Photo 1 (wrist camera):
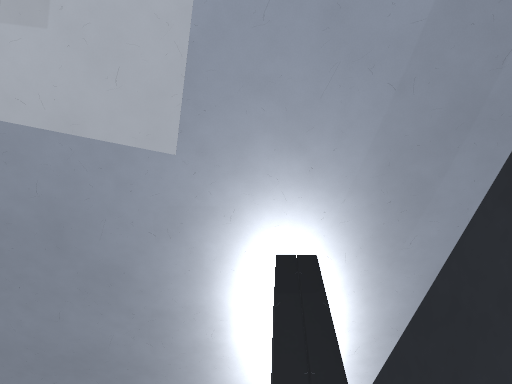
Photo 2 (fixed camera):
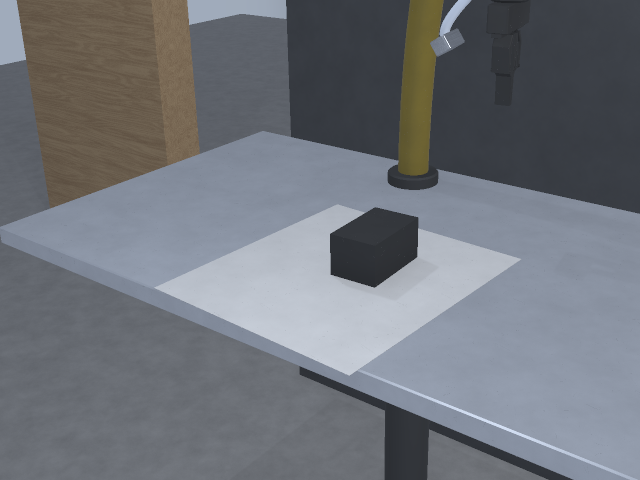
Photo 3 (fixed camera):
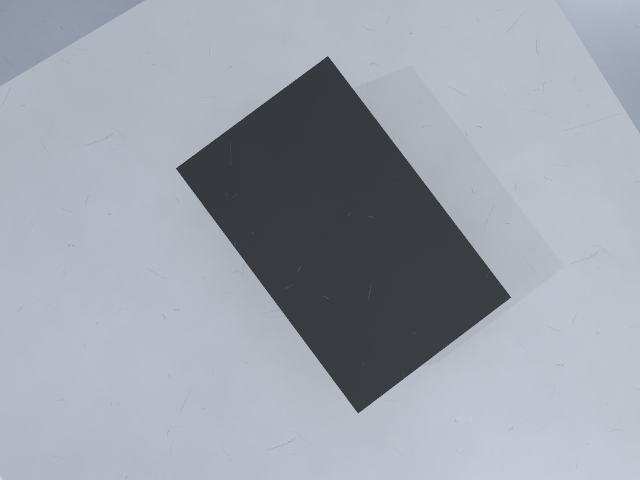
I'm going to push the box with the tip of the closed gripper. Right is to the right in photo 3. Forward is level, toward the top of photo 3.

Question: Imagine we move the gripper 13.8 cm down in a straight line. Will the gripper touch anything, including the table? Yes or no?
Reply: No
